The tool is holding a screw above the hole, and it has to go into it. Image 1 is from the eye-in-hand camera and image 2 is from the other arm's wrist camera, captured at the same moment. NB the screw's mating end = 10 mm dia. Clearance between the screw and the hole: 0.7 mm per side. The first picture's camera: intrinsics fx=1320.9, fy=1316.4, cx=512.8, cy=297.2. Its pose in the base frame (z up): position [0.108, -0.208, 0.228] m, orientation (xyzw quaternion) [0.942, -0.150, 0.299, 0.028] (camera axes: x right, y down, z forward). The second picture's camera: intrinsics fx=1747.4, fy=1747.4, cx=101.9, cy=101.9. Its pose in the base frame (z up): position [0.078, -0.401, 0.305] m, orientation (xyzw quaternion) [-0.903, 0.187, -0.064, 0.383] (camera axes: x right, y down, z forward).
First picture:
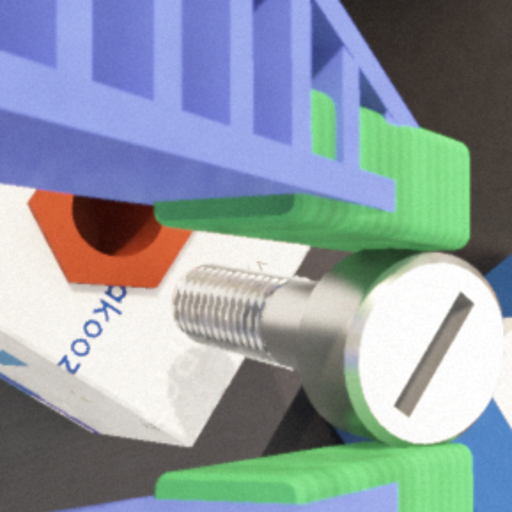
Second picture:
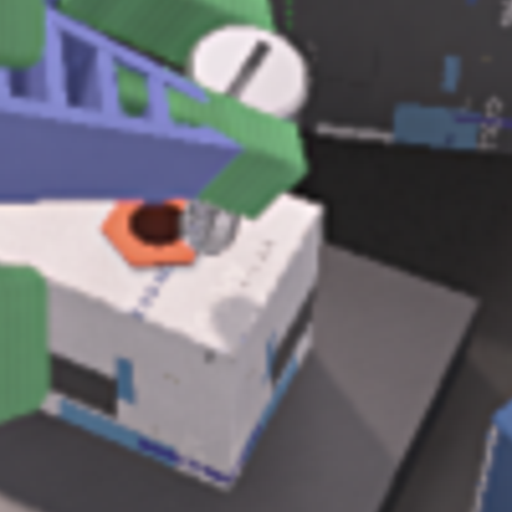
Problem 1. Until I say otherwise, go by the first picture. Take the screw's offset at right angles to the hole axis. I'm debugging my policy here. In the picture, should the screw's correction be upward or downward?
Upward
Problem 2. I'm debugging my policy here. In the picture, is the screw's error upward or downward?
Downward
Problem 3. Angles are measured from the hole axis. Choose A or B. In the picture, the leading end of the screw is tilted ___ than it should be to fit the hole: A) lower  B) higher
B
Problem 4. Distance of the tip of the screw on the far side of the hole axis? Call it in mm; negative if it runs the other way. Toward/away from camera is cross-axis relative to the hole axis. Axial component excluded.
5.0
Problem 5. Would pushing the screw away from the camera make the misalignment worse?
Yes
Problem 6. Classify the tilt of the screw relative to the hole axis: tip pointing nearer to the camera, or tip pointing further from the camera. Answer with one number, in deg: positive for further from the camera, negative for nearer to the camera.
-4
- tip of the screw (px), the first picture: (207, 303)
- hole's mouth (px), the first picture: (118, 210)
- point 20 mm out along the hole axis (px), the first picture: (178, 194)
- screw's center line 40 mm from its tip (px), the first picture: (404, 347)
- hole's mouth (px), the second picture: (158, 223)
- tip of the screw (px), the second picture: (208, 233)
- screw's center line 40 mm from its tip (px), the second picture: (243, 89)
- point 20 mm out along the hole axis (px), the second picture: (157, 146)
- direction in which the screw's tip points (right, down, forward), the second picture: [-0.09, 0.62, 0.78]
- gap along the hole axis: 9.6 mm
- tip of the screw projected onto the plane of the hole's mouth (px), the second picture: (207, 269)
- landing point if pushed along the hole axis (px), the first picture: (177, 306)
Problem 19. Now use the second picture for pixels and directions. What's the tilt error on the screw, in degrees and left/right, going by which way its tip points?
7° left
